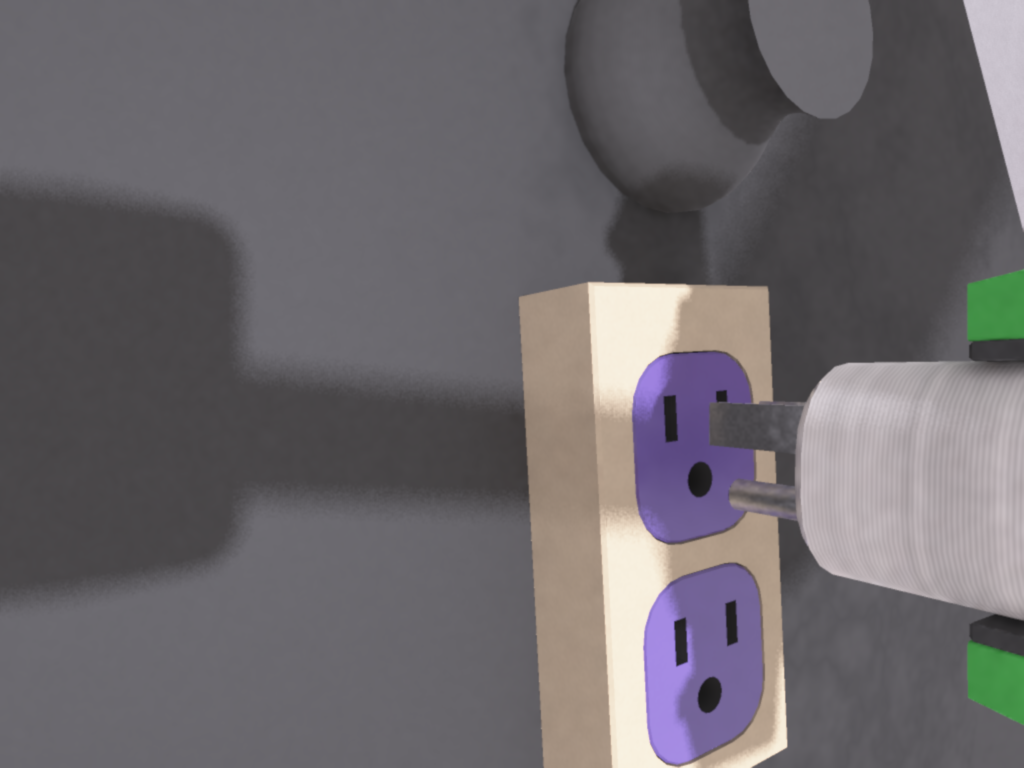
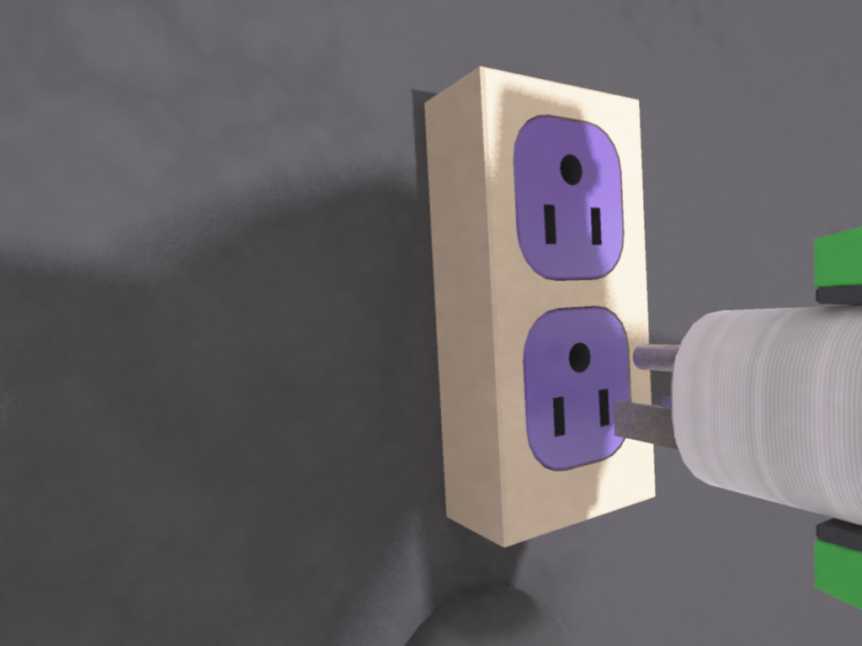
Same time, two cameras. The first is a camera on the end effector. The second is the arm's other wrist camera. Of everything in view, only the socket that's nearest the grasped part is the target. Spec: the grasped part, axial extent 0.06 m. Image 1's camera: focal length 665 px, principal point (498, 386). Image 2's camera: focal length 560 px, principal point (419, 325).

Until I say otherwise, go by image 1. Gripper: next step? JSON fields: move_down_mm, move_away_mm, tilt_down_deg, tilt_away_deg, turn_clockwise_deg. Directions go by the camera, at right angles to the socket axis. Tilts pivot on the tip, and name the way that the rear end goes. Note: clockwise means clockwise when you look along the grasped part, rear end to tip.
{"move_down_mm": -1.0, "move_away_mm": 3.9, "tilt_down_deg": 0, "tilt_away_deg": -4, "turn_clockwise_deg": -4}

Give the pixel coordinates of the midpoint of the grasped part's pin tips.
(735, 455)

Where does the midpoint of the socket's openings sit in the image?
(698, 445)

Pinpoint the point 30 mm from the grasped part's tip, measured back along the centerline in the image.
(960, 480)

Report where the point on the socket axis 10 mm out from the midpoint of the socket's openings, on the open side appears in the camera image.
(748, 450)

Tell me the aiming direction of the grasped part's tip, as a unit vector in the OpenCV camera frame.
[-0.59, -0.01, 0.81]

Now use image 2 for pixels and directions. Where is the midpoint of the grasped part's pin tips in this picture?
(640, 388)

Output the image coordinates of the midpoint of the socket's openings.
(581, 386)

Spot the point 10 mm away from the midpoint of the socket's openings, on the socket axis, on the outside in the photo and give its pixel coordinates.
(621, 391)

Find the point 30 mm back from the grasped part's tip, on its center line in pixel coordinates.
(810, 406)

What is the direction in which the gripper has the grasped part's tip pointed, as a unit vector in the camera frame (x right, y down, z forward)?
[-0.44, 0.01, 0.90]

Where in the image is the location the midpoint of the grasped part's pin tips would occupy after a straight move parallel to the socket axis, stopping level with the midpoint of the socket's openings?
(595, 382)

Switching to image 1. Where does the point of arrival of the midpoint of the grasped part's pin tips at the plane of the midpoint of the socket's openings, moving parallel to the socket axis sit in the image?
(682, 449)

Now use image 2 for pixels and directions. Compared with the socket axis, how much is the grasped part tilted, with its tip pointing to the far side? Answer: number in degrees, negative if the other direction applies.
4

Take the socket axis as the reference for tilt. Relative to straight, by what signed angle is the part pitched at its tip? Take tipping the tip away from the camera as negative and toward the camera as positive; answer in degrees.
-4°
